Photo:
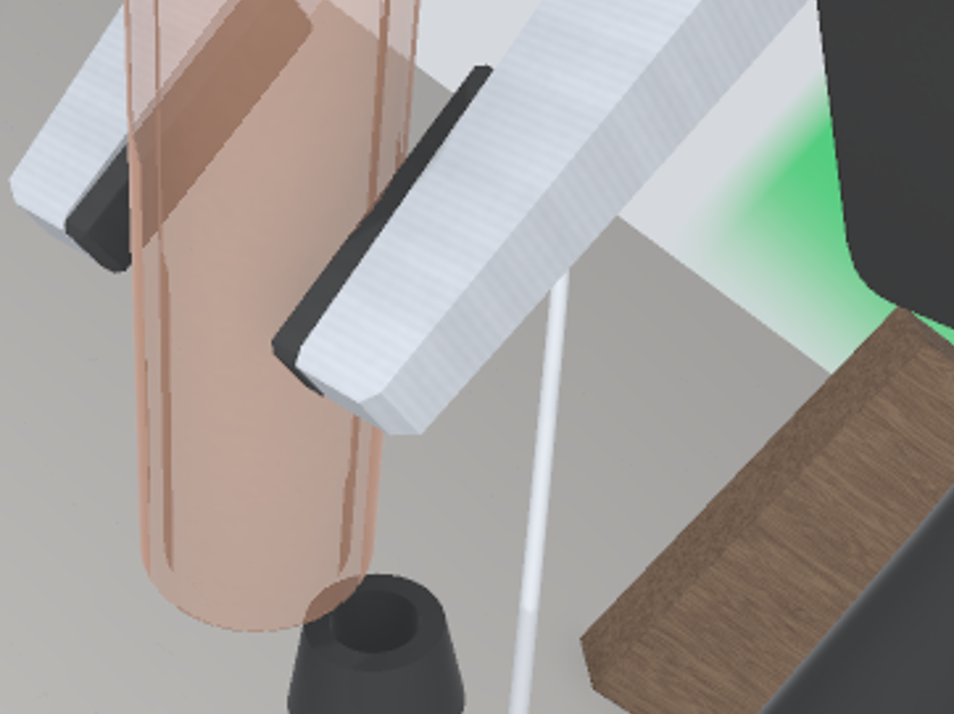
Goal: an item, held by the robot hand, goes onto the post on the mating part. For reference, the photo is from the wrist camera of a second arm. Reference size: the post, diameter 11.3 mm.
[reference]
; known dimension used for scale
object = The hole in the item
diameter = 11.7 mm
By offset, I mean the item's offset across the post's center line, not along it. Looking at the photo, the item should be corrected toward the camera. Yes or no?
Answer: Yes

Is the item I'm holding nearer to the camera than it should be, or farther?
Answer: It's farther than it should be.

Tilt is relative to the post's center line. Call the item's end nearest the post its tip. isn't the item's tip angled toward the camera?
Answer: no

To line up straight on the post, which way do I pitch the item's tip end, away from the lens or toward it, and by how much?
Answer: Toward the lens, 11°

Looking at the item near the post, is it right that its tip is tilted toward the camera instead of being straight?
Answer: No

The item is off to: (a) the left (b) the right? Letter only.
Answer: a

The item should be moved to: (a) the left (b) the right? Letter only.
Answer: b

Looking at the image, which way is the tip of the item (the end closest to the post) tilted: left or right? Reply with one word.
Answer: left

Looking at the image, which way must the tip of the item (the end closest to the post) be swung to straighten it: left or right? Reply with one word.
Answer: right
